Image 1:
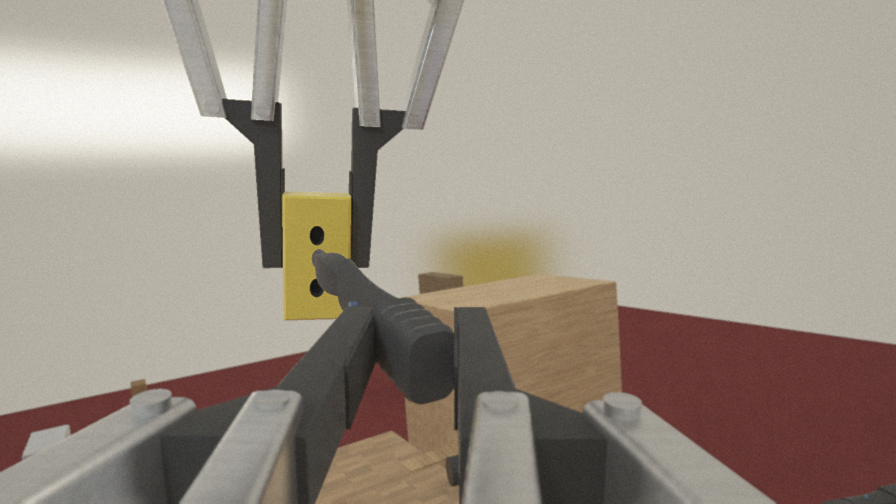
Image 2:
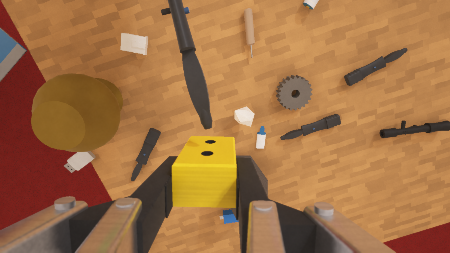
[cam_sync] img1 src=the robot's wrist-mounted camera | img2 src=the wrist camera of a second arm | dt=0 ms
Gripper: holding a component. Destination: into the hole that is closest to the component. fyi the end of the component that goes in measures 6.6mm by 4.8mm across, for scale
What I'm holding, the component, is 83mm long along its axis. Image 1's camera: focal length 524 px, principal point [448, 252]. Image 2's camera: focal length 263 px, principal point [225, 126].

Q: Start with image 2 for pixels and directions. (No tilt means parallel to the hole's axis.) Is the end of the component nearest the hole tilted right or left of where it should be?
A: right
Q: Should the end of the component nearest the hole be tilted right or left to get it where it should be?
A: left
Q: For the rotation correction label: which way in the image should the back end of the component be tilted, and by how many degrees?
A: Right, 15°
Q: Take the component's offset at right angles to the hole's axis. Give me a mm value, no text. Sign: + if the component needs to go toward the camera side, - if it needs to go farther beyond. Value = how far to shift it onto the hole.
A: 5.4
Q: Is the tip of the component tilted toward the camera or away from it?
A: toward
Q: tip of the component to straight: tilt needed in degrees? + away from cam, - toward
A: +5°
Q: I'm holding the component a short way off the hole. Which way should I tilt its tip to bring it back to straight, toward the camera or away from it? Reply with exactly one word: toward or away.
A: away
